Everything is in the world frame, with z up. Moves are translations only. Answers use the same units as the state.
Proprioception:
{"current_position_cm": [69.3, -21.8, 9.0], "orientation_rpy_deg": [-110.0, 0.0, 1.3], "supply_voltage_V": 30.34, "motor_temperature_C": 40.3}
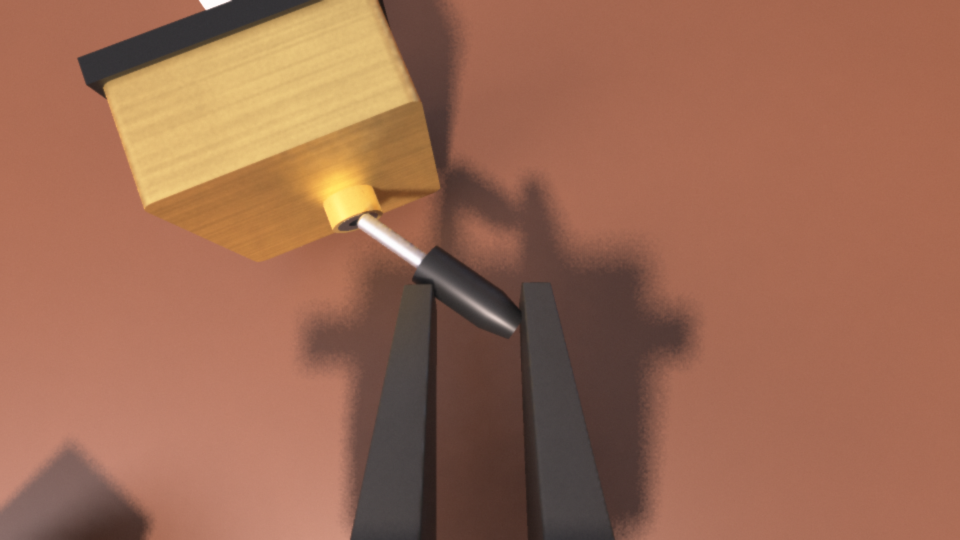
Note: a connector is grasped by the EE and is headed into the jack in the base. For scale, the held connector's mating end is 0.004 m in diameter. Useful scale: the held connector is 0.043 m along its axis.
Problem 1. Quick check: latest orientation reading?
[-110.0, 0.0, 1.3]
